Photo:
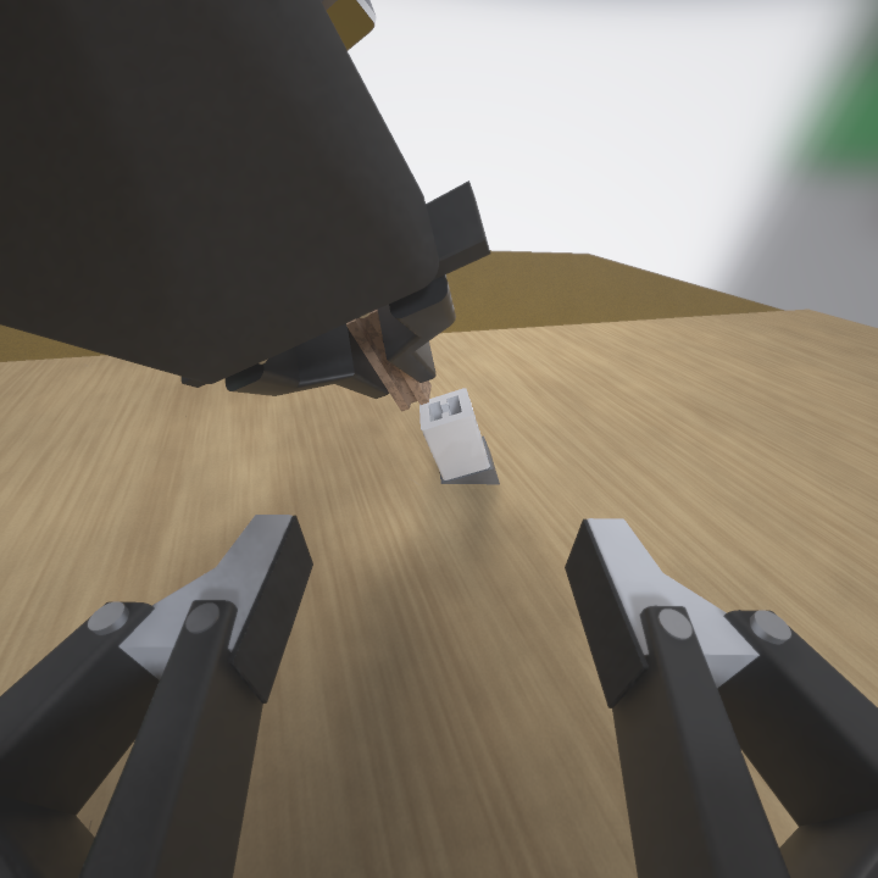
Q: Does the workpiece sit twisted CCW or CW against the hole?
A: It sits twisted 10° CW.
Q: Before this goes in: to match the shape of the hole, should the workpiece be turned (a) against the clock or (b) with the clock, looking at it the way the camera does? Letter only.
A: a
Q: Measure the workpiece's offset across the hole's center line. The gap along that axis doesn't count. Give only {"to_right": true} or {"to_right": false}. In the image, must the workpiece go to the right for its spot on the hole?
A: {"to_right": true}
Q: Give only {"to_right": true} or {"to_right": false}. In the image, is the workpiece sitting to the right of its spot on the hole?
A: {"to_right": false}
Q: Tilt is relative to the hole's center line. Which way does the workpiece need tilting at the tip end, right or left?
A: Left
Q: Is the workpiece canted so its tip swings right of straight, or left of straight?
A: Right
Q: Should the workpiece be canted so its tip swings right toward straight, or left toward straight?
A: Left
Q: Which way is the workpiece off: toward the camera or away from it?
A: Toward the camera, 3 mm.
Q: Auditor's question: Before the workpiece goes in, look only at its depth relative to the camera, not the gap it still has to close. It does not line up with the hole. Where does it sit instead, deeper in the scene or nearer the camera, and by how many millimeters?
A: Nearer the camera, 3 mm
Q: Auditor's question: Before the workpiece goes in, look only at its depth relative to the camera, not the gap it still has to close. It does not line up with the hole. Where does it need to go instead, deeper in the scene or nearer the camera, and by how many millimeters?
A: Deeper in the scene, 3 mm
